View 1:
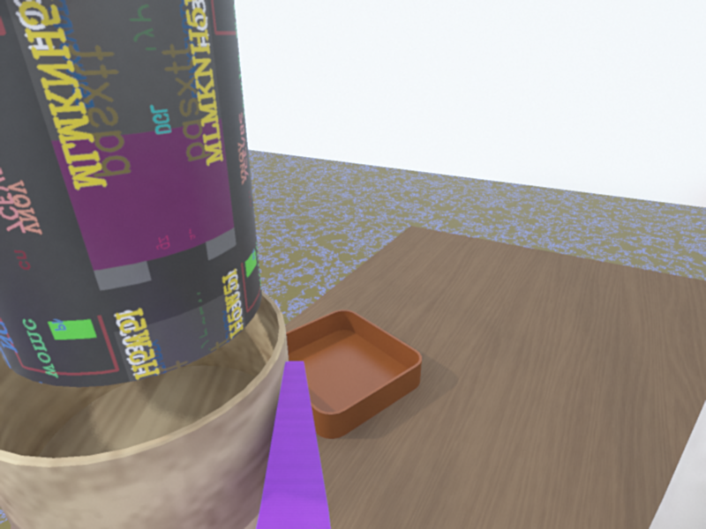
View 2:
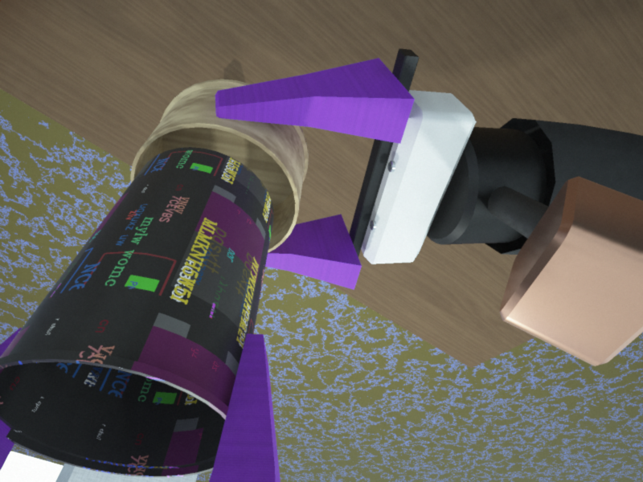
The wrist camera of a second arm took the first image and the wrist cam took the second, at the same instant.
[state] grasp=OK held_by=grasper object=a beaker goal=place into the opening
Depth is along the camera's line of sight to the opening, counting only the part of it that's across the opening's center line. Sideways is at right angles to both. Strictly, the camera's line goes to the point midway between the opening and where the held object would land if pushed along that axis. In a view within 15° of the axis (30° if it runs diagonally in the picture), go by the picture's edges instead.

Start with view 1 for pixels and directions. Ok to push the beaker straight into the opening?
Yes. It's lined up and straight, so push it straight in.
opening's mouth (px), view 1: (137, 340)
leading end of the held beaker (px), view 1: (143, 305)
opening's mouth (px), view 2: (216, 201)
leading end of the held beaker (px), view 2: (205, 208)
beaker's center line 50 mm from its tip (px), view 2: (164, 307)
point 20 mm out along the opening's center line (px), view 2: (203, 232)
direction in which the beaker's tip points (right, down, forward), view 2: [0.03, -0.66, 0.75]
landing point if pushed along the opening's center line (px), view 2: (211, 196)
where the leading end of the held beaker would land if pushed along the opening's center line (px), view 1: (151, 335)
